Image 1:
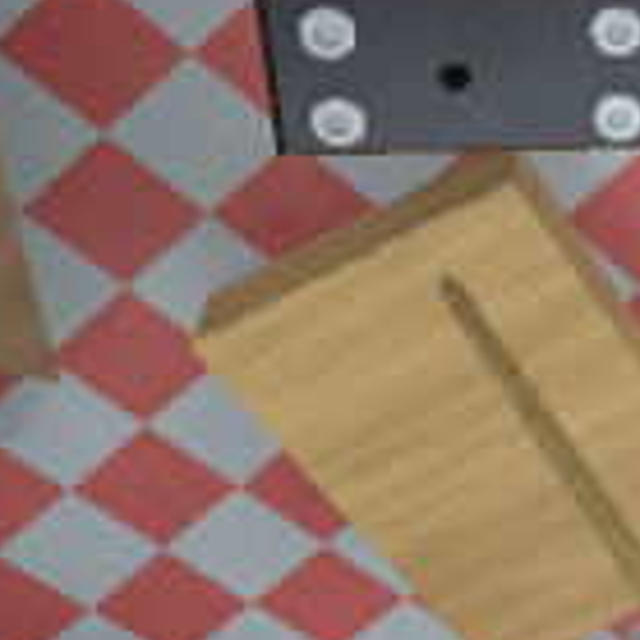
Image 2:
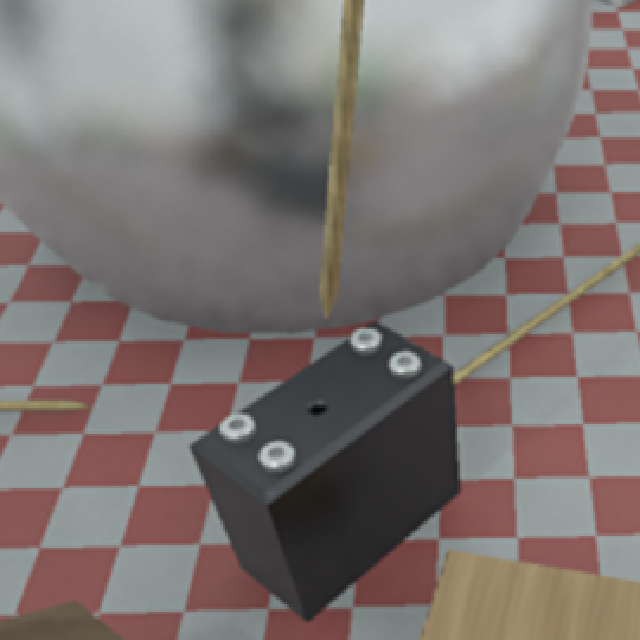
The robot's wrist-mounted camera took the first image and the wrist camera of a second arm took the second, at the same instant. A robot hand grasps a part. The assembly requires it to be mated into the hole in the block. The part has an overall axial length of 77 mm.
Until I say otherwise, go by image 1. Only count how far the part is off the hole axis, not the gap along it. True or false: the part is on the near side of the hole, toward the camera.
False

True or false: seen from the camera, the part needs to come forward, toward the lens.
True

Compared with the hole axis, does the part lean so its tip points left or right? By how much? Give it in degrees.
Left, 19°

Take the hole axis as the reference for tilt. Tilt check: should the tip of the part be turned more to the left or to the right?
right
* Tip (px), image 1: (440, 275)
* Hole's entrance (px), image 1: (455, 79)
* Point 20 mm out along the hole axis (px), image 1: (446, 191)
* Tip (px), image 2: (326, 318)
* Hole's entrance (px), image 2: (317, 407)
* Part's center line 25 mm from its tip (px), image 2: (348, 70)
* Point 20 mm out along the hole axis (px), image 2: (286, 280)
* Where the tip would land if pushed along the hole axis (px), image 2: (351, 438)
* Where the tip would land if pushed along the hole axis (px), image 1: (449, 161)
